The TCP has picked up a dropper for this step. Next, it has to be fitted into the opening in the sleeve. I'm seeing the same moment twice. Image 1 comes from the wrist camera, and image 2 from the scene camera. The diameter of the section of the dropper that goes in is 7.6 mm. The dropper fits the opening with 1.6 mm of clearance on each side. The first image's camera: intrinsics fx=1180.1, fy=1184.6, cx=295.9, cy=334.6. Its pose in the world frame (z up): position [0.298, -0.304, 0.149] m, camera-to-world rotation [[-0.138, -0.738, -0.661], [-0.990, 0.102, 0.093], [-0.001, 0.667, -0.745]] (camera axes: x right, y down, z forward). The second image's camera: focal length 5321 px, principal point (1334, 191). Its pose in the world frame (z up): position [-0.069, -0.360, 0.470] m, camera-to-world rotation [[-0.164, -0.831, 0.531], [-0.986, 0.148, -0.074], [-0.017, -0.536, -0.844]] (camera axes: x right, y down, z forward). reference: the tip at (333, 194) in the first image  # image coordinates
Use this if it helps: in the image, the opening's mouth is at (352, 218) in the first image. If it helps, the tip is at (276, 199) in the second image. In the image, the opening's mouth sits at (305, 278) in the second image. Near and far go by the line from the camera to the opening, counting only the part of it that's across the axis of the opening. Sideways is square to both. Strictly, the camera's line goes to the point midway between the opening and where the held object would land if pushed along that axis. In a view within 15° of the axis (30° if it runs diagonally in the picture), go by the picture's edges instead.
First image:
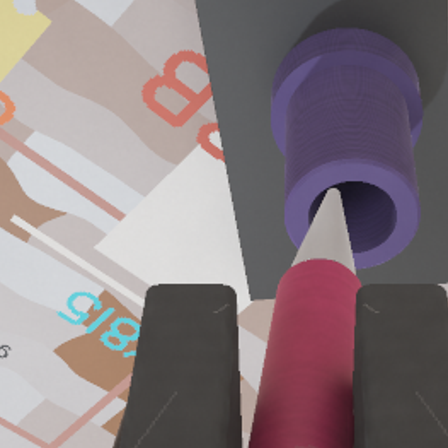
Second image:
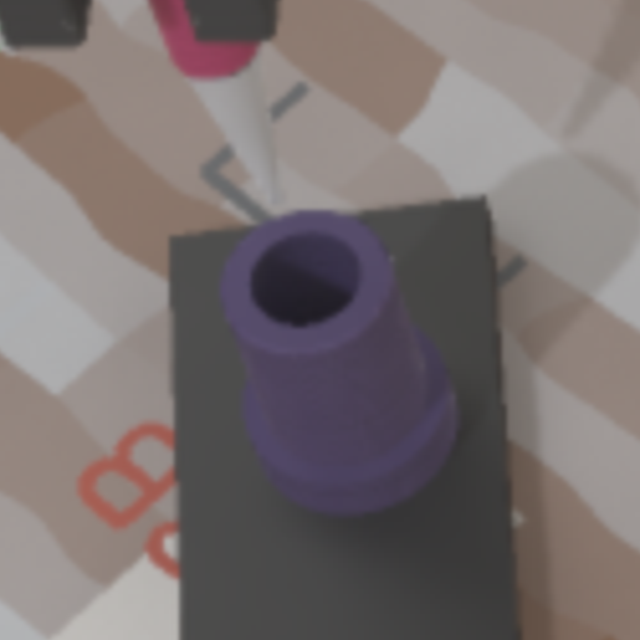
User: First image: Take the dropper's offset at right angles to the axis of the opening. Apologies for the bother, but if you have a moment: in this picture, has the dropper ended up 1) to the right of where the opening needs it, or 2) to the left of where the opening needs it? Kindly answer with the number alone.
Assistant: 2
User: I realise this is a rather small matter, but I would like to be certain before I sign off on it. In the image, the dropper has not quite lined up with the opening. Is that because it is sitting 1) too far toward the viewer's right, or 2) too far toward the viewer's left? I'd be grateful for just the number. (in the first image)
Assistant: 2
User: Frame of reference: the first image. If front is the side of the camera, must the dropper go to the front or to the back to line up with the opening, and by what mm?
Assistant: To the back, 6.7 mm.
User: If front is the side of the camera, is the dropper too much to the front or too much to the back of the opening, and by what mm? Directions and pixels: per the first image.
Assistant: Too much to the front, 6.7 mm.
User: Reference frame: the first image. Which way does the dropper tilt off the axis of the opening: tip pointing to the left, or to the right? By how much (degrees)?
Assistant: 4° right
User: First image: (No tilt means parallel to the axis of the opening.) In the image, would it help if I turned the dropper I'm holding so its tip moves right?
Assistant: No
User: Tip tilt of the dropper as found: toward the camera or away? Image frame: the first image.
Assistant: As found, the tip is tilted 9° away from the camera.
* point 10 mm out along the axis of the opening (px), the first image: (355, 270)
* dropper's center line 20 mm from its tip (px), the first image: (321, 284)
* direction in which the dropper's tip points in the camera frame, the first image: [0.08, -0.55, 0.83]
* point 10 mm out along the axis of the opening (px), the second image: (286, 223)
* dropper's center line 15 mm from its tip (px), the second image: (235, 96)
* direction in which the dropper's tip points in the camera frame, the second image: [0.10, 0.65, 0.76]
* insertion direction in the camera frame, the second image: [0.02, 0.54, 0.84]
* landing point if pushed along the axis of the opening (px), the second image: (284, 222)
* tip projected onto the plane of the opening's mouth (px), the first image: (332, 172)
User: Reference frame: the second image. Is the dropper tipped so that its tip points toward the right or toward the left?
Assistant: Its tip points toward the right.
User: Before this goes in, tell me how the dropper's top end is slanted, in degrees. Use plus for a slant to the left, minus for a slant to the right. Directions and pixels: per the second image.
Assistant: +2°
